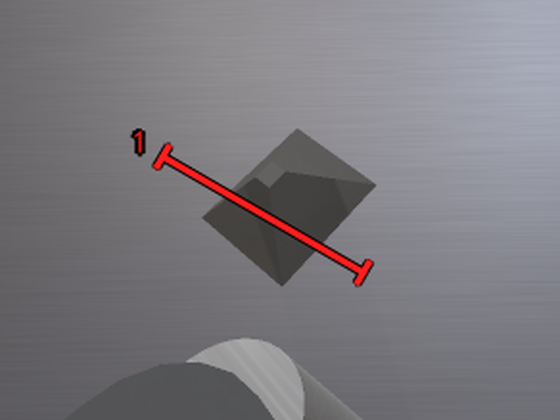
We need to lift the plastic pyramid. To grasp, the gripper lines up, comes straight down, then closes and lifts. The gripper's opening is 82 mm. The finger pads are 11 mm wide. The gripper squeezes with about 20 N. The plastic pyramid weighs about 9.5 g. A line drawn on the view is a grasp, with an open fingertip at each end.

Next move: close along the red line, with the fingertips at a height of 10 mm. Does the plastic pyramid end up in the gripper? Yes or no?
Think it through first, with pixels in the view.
Open fingertips: (162, 156) and (363, 272)
Way in: clear.
The fingers overlap it by 7 mm from their tips.
They meet a corner or a slope.
That's too steep for friction to hold.
Answer: No
